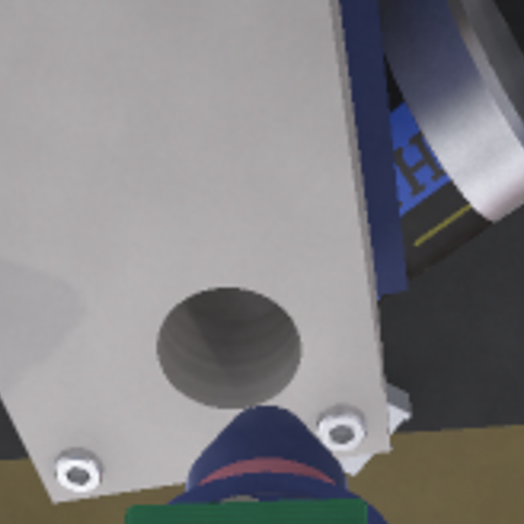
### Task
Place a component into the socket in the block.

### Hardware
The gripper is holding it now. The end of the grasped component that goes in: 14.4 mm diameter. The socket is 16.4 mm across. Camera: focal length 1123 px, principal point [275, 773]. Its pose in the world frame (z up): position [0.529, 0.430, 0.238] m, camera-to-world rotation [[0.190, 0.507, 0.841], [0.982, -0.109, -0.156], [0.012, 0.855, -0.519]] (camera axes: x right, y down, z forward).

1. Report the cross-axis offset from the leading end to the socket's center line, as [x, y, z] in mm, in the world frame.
[10.6, -6.1, 0.0]
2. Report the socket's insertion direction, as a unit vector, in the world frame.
[0.00, 0.00, -1.00]
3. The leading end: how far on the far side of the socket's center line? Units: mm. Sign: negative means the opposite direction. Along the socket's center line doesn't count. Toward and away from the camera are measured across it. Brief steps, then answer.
Leading end at [266, 436], socket at [229, 351]
Gap along the axis ≈ 26.7 mm
Pushed straight in, it lands at [264, 257]
Its miss has a component of 94.3 px to the near side
Scale that way ≈ 8.05 px/mm
Offset = 94.3 / 8.05 = 11.7 mm
Final answer: -11.7
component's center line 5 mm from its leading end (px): [266, 475]
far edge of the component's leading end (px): [265, 466]
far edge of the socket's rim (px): [230, 409]
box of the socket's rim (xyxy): [157, 287, 301, 409]
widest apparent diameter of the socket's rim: 145 px
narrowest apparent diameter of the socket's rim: 121 px
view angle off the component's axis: 42°
